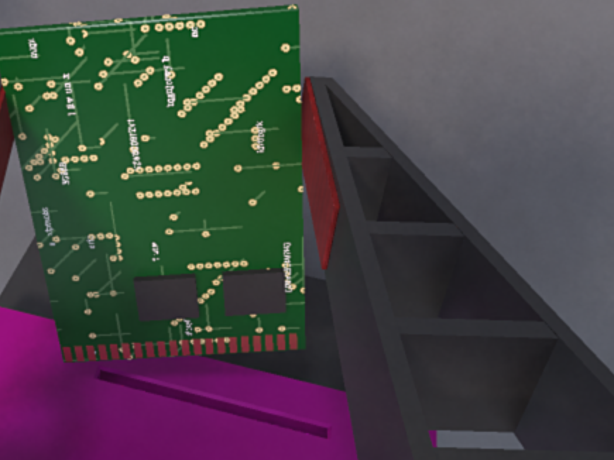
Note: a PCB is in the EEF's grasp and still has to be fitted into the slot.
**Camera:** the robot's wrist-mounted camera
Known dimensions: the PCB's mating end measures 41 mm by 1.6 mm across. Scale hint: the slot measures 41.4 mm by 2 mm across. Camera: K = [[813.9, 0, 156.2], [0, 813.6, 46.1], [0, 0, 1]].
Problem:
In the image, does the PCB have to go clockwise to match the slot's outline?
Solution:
Yes.
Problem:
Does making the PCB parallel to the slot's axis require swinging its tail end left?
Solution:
no
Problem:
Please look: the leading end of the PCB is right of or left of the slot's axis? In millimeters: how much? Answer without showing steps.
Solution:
left, 5 mm
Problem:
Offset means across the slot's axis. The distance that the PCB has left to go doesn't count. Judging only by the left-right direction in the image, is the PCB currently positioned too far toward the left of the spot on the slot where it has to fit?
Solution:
Yes
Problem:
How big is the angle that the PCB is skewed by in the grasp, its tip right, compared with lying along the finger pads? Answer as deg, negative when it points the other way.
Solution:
7
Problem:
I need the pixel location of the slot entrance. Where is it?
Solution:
(210, 400)
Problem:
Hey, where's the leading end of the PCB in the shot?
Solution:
(183, 353)
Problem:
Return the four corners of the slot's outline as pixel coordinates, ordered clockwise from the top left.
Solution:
(100, 367), (328, 426), (327, 436), (96, 376)
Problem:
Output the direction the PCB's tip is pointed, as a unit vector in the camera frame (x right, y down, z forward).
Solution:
[0.10, 0.88, 0.47]
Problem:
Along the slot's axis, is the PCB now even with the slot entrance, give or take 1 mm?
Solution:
no
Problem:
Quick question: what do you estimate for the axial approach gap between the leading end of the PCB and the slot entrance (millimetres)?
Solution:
12 mm
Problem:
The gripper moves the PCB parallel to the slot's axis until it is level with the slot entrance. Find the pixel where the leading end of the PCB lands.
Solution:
(179, 398)
